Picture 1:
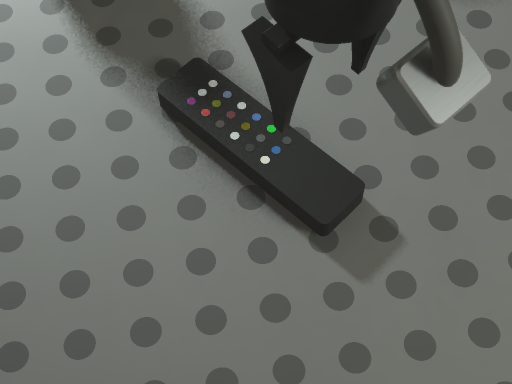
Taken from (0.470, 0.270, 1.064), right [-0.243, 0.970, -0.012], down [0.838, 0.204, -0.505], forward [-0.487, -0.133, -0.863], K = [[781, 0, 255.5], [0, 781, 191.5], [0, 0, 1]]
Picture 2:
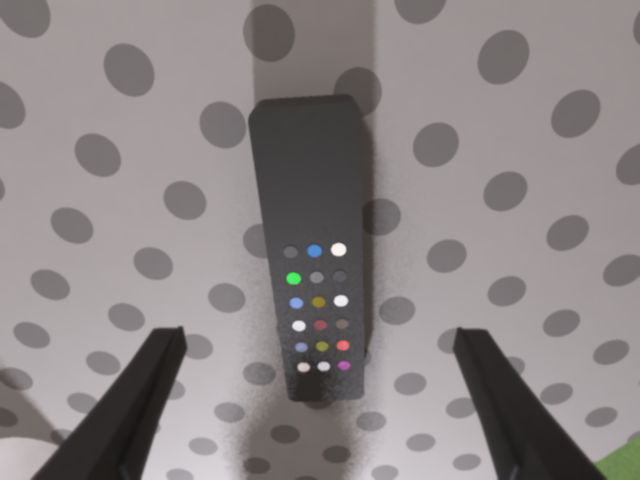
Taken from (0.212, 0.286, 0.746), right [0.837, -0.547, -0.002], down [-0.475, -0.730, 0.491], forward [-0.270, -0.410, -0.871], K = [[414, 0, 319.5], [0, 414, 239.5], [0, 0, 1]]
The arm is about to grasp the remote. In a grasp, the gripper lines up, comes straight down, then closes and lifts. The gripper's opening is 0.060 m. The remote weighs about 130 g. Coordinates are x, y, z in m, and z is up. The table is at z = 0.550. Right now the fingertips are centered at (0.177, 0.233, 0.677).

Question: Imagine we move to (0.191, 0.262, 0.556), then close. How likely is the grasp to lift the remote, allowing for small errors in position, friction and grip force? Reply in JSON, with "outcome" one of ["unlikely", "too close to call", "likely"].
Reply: {"outcome": "unlikely"}

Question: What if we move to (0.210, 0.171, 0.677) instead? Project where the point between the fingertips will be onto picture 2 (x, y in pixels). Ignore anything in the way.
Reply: (552, 433)
